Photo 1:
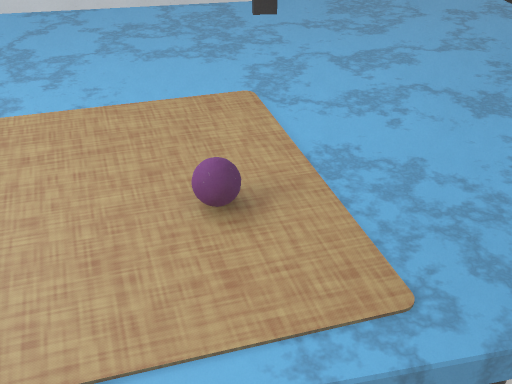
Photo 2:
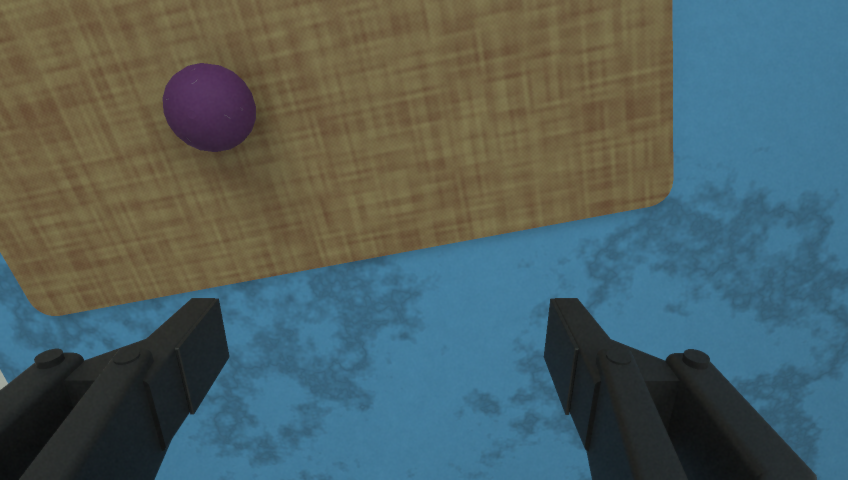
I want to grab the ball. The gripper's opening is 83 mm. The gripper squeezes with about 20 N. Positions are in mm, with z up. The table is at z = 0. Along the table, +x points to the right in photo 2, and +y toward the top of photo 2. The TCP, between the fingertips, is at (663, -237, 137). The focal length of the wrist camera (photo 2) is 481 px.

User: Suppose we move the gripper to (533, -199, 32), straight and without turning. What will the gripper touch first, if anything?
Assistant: The ball

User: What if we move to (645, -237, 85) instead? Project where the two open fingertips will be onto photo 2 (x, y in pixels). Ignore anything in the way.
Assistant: (230, 247) and (462, 248)

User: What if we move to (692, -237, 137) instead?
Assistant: (334, 328) and (656, 328)

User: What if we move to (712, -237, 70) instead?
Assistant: (415, 233) and (631, 233)

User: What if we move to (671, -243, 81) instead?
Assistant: (306, 257) and (531, 257)
